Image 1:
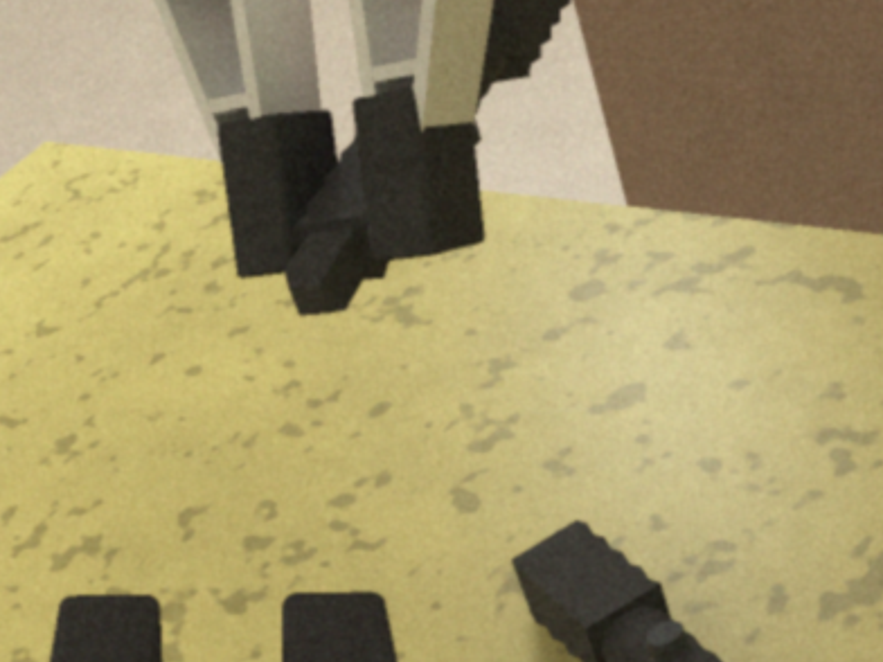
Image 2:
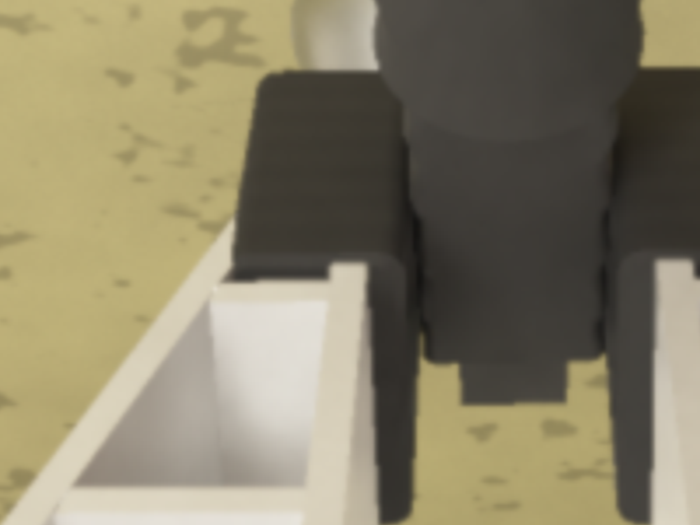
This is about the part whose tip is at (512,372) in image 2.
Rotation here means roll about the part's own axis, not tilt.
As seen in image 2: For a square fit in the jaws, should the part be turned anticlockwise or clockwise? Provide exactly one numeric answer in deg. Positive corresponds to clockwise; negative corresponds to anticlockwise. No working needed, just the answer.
+1
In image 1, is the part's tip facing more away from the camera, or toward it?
Toward
